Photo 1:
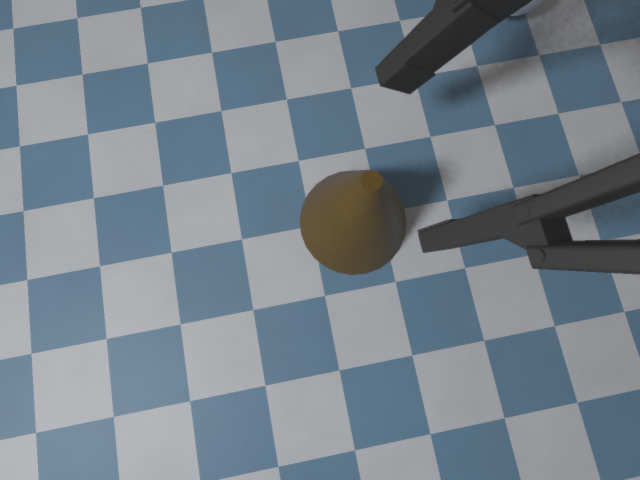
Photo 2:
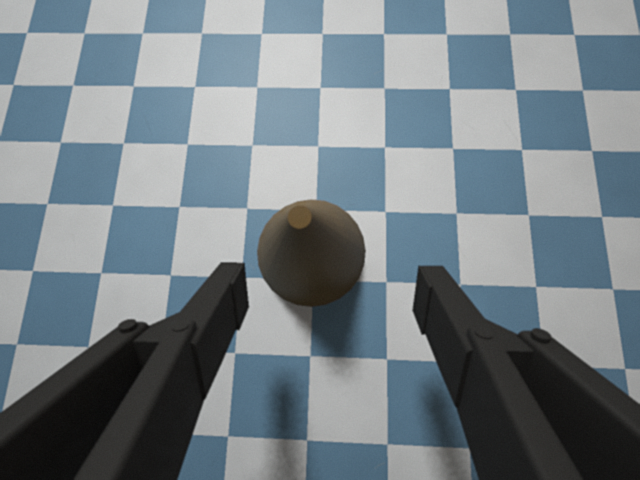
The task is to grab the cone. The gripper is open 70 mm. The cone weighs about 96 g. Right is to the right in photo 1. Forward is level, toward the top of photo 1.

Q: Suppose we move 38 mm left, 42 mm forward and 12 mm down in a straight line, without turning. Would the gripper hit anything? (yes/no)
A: yes
